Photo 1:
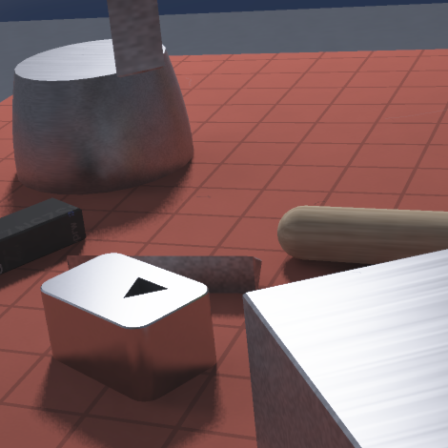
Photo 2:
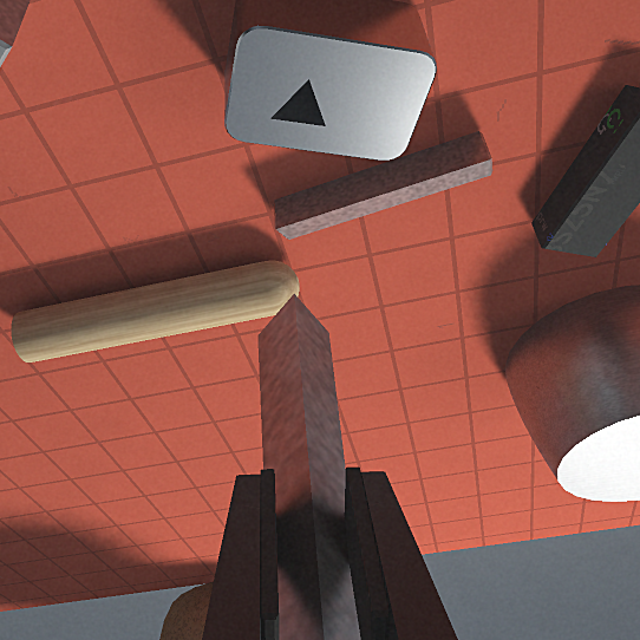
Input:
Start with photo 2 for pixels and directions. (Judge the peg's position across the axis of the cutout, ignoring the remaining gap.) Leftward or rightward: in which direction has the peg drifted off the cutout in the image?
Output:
Leftward
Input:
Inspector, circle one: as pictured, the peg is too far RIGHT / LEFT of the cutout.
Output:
Left
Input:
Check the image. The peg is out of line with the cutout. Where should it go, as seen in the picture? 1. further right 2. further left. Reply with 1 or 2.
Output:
1
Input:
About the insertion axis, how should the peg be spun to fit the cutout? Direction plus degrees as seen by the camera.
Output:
CW 11°
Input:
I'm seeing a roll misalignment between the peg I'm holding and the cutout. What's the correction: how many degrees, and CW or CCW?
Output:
11° CW
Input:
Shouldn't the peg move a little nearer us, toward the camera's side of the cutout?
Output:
Yes
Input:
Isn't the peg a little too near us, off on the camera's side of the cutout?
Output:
No
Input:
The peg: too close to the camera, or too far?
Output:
Too far
